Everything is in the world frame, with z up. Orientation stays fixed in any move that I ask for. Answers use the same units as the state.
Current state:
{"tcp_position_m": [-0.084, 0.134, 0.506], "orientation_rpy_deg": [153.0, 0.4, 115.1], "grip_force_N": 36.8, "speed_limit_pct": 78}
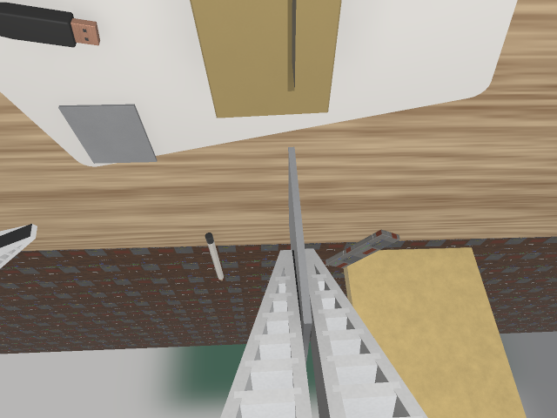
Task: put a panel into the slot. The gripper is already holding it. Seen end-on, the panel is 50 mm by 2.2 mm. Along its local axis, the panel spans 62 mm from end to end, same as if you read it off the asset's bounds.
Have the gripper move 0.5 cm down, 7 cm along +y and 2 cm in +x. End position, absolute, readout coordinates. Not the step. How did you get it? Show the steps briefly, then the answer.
Now at [-0.084, 0.134, 0.506]
Move by [0.020, 0.070, -0.005]
x: -0.084 + 0.020 = -0.064
y: 0.134 + 0.070 = 0.204
z: 0.506 - 0.005 = 0.501
Final answer: [-0.064, 0.204, 0.501]
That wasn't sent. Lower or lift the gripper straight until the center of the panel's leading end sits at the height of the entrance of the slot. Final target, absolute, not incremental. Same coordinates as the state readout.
[-0.084, 0.134, 0.434]
